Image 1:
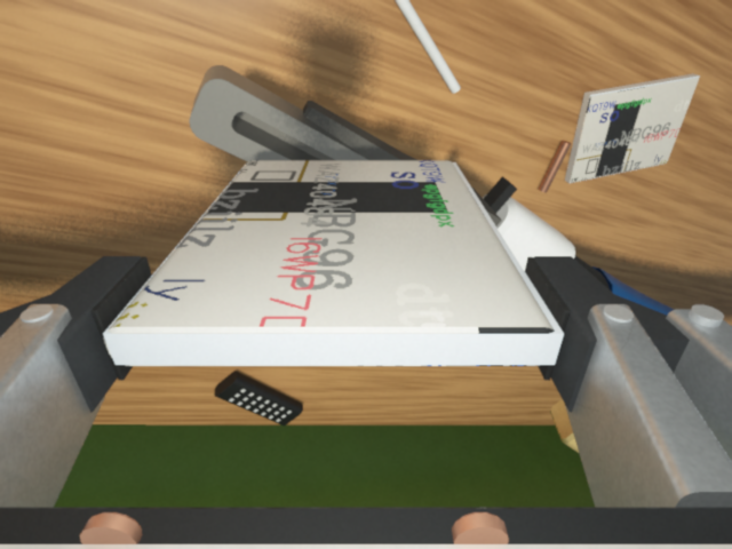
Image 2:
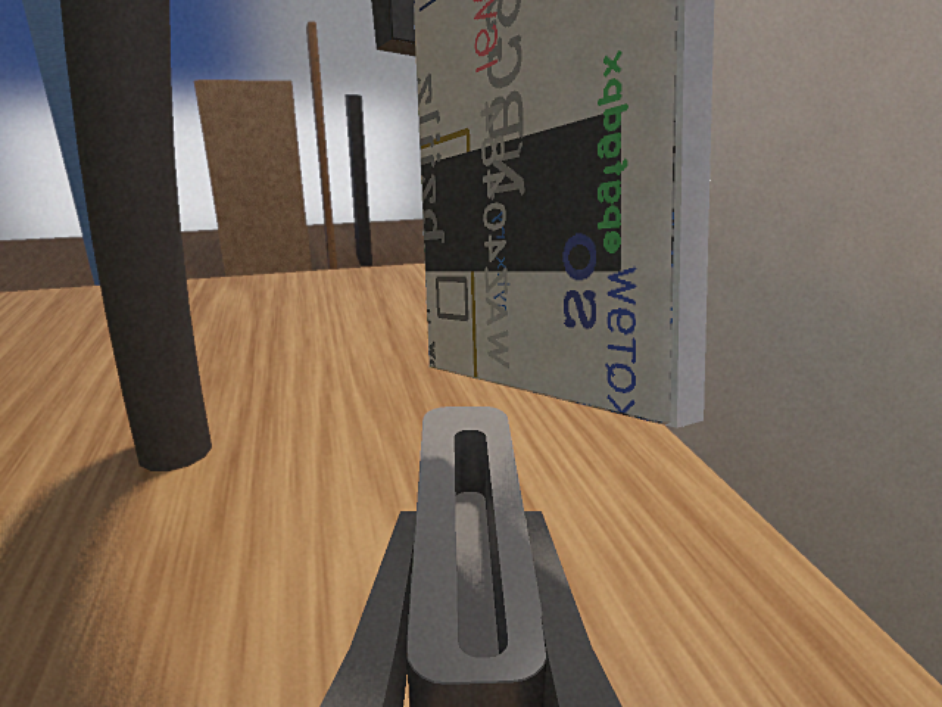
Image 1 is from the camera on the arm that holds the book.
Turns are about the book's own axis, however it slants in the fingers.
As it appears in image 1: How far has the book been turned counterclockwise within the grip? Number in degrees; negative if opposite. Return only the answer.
0.0
